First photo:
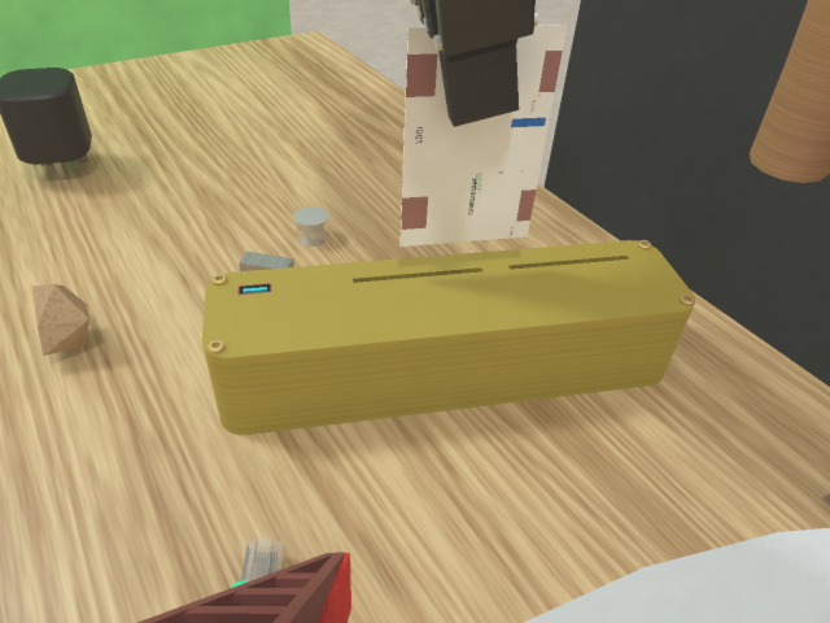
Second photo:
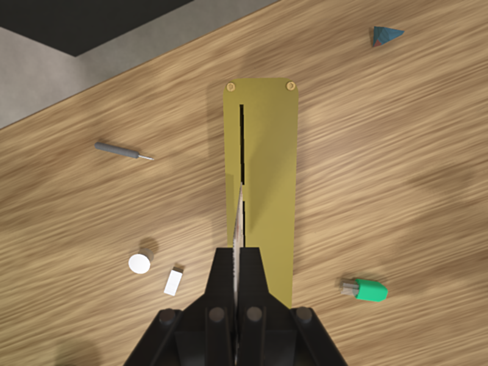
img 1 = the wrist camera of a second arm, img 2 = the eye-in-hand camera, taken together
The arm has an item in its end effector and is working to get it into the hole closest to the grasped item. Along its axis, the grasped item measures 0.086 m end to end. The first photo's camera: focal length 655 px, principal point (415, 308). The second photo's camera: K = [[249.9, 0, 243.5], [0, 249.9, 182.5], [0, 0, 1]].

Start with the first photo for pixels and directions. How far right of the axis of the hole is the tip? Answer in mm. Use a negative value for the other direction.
18
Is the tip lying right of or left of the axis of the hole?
Right
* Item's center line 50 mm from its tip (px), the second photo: (239, 258)
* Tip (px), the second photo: (242, 220)
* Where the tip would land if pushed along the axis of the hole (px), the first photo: (461, 270)
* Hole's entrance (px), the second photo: (243, 236)
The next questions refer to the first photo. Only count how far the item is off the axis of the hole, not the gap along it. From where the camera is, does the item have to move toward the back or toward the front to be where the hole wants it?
front
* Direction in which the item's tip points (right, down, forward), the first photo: [-0.04, 0.75, 0.66]
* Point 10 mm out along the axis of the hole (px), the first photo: (420, 256)
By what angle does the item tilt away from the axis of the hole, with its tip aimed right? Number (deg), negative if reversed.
0.0
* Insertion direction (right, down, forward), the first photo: [-0.04, 0.75, 0.66]
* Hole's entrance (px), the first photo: (418, 275)
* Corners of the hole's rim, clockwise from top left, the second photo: (241, 201), (244, 201), (245, 269), (242, 269)
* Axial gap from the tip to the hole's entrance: 15 mm
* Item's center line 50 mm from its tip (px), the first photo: (477, 128)
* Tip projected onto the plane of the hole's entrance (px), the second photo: (242, 213)
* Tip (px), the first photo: (464, 241)
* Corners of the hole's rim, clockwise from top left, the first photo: (352, 278), (481, 267), (483, 271), (353, 282)
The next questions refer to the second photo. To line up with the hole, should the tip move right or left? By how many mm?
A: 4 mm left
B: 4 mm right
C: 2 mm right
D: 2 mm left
C
